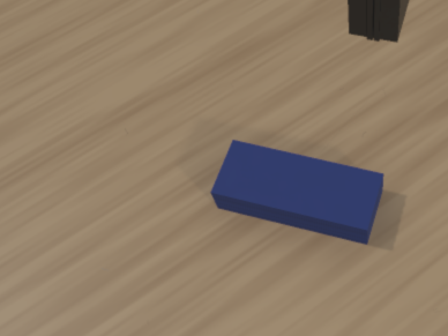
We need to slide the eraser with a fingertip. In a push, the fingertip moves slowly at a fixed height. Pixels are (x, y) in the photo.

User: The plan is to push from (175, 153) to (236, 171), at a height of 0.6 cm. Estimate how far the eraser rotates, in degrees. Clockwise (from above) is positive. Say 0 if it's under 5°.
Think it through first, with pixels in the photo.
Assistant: In the photo, it goes mostly right.
The center of mass is at (298, 191).
The push's line passes through the center of mass.
Pushing right, through the center of mass, slides it with almost no turn.
Answer: 0
